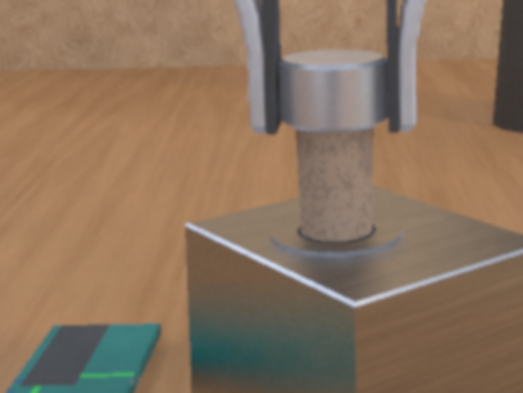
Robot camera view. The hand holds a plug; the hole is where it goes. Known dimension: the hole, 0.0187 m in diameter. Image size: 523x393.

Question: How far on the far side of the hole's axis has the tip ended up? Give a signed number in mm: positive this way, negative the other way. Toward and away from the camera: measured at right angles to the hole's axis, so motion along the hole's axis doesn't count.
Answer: -0.1
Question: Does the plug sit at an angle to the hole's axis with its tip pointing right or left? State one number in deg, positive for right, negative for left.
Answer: 0.0
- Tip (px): (336, 229)
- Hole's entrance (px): (336, 230)
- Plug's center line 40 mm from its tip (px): (332, 61)
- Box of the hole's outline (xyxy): [296, 218, 376, 243]
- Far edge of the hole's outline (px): (336, 218)
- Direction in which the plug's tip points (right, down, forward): [0.02, 0.99, 0.11]
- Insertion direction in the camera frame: [0.02, 0.99, 0.11]
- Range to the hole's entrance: 25.5 cm
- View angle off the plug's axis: 72.1°
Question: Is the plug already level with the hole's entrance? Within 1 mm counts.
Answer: Yes
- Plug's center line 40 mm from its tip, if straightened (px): (333, 61)
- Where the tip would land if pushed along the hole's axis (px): (336, 230)
